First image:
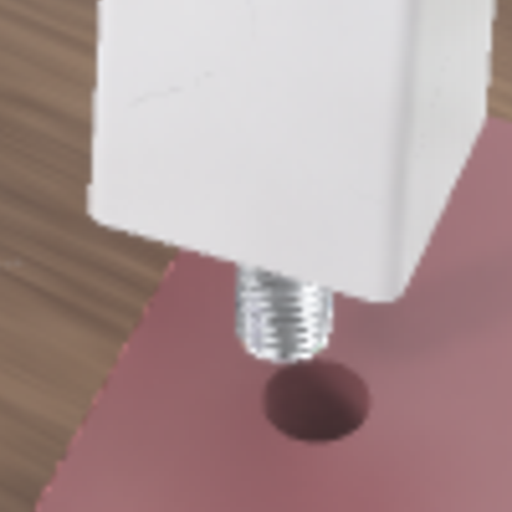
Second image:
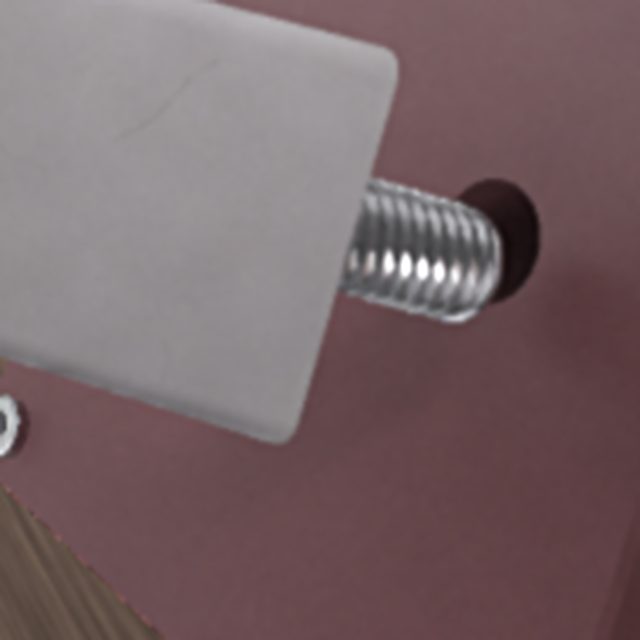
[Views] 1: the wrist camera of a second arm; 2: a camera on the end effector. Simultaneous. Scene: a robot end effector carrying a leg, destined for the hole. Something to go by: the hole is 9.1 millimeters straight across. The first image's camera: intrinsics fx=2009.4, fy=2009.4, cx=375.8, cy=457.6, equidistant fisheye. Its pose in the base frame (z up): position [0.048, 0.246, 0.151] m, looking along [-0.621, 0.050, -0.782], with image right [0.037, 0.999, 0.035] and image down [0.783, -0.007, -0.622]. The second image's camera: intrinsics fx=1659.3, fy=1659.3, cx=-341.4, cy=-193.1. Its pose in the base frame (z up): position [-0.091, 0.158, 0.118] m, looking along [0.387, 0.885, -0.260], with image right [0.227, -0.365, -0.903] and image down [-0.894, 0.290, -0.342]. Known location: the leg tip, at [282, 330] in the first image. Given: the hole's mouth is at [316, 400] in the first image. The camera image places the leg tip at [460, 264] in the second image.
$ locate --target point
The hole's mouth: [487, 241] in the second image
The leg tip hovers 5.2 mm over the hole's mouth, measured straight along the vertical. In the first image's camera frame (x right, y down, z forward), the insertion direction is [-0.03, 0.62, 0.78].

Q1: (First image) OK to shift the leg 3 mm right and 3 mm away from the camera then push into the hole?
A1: Not yet. That move goes the wrong way. Tilt the leg's back end 2.6° left and 2.1° toward the camera, pivoting on its tip. Shift the leg 3 mm right and 3 mm toward the camera. Then slide it straight in.
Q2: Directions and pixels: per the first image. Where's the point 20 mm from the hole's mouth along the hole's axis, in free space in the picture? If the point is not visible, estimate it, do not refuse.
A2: [319, 230]
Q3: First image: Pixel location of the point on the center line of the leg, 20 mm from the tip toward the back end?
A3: [294, 145]
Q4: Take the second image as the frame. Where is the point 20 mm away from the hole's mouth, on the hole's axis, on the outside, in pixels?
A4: [259, 160]
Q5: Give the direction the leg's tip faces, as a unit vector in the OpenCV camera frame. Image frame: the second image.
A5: [0.93, 0.30, 0.23]
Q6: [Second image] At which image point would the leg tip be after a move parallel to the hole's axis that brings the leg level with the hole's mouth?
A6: [518, 284]
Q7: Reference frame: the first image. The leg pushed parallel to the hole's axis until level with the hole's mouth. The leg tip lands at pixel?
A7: [282, 371]
